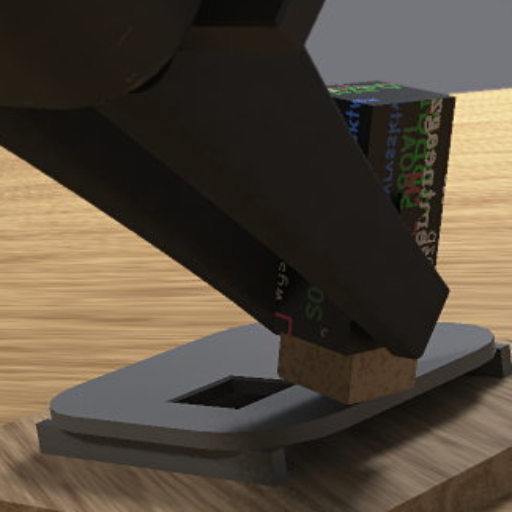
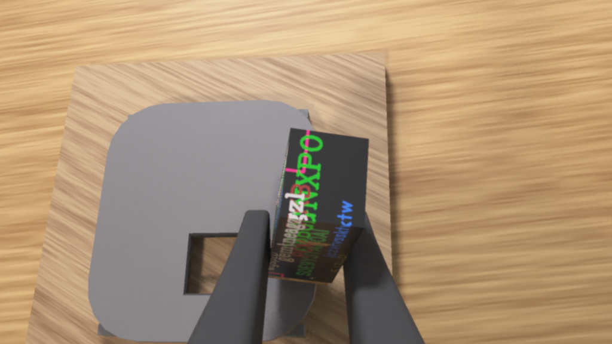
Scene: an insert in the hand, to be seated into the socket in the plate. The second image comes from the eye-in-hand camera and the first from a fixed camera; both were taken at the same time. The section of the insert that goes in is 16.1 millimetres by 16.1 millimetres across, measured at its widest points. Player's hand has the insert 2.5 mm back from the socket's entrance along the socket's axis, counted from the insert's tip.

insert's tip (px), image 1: (344, 383)
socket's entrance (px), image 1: (234, 391)
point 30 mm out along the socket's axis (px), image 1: (209, 226)
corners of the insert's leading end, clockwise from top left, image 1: (280, 377), (342, 363), (410, 388), (348, 404)
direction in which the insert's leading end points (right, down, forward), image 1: [-0.04, 0.95, 0.30]
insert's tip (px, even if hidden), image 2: (299, 253)
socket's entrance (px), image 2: (216, 263)
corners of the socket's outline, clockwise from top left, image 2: (190, 235), (247, 234), (244, 293), (185, 293)
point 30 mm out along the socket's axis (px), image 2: (184, 235)
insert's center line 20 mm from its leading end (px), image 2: (308, 227)
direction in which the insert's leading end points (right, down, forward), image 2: [-0.12, 0.43, 0.89]
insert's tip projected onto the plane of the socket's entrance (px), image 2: (300, 255)
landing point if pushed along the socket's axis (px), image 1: (346, 397)

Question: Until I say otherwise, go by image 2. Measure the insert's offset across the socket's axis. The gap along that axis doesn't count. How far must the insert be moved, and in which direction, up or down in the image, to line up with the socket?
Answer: 1.7 mm down

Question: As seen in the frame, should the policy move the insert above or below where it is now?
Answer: Below

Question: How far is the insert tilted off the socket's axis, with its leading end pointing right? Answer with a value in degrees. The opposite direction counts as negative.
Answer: -13

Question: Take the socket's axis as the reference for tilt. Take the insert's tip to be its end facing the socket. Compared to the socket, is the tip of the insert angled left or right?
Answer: Left.

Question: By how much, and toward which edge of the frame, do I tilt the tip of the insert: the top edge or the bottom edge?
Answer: 5° toward the top edge

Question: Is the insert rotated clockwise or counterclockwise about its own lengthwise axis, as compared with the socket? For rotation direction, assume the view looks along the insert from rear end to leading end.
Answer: clockwise

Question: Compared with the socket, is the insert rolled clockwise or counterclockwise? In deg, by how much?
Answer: 4° clockwise

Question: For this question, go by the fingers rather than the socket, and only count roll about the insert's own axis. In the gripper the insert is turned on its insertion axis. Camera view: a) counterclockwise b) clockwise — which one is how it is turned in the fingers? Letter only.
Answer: b

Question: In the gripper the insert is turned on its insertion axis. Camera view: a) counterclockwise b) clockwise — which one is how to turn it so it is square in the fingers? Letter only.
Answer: a

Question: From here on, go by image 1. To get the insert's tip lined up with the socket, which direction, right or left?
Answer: left

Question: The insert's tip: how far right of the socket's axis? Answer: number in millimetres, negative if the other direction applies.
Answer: 18.9

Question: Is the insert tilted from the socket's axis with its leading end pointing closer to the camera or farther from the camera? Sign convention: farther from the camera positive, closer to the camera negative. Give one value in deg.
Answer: 5

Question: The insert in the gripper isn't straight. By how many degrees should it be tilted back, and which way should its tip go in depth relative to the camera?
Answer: 5°, tip toward the camera
